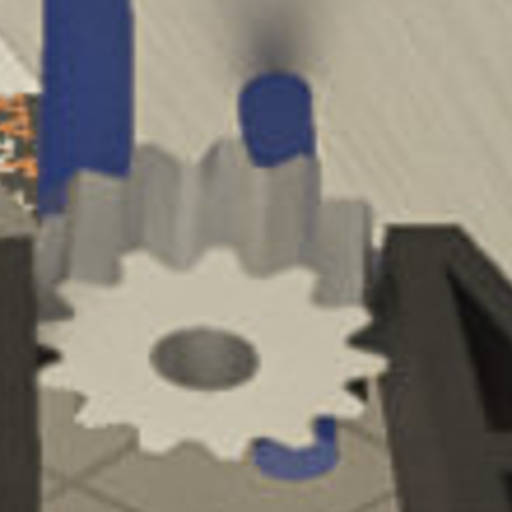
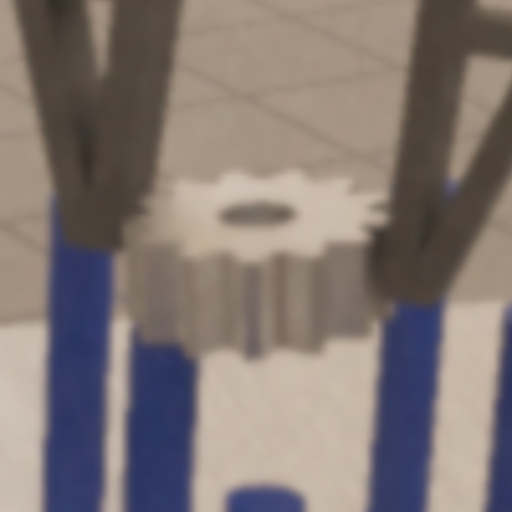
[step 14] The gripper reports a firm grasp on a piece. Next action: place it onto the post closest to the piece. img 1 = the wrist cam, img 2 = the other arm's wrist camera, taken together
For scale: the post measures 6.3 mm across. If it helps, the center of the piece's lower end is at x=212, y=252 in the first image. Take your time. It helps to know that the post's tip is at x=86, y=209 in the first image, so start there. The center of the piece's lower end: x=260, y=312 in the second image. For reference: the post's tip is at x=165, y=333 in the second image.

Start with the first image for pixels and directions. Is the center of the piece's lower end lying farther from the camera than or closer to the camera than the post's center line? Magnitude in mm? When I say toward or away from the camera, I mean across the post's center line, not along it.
1 mm farther
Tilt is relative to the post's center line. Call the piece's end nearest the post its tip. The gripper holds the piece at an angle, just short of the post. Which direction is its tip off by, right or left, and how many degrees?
Right, 5 degrees
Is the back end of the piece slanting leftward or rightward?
It slants leftward.
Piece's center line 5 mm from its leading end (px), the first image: x=208, y=315
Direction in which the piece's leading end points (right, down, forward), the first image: [0.10, -0.82, 0.56]
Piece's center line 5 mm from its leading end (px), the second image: x=258, y=254
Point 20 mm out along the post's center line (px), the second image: x=176, y=99
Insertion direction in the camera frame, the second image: [-0.03, 0.89, 0.45]
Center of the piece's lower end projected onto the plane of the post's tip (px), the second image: x=258, y=348
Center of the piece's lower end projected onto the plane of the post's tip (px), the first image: x=211, y=213
